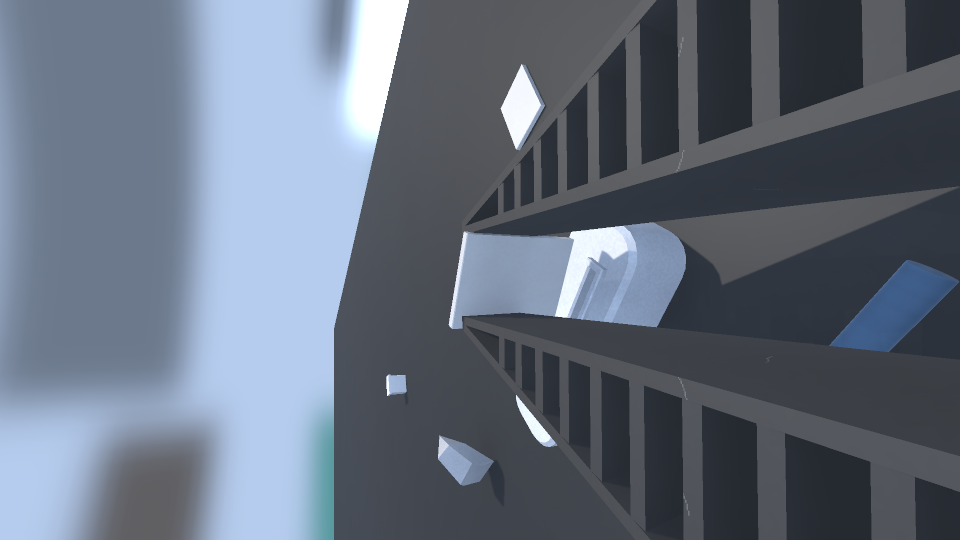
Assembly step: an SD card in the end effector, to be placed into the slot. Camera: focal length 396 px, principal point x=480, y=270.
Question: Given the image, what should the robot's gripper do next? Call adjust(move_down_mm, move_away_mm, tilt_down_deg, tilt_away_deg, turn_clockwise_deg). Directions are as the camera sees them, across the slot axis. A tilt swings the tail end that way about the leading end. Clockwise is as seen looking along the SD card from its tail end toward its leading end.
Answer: adjust(7.9, 0.6, -3, 4, 9)
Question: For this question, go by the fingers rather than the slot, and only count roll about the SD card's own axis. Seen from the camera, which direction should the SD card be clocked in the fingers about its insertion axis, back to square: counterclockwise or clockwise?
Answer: counterclockwise
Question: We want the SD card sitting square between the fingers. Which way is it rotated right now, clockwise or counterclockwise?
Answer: Right now it's rotated clockwise, by 21°.
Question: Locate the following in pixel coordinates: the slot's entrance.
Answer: x=575, y=309
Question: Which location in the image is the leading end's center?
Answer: x=561, y=280
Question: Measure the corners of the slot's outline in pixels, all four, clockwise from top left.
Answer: x=588, y=268, x=594, y=273, x=563, y=347, x=558, y=341
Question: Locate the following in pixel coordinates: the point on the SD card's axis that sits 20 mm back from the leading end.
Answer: x=500, y=281
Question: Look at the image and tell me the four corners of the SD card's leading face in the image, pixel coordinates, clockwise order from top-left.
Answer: x=569, y=237, x=574, y=239, x=554, y=321, x=549, y=317
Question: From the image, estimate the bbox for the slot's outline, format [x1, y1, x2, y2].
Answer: [558, 268, 594, 347]
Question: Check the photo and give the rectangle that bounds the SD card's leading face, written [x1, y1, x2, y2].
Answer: [549, 237, 574, 321]
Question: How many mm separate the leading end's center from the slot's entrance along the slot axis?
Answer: 5.4 mm
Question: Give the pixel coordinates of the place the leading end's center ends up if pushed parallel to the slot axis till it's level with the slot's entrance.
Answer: x=577, y=281
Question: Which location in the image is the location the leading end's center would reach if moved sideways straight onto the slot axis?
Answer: x=559, y=308
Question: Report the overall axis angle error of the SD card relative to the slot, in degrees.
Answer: 5
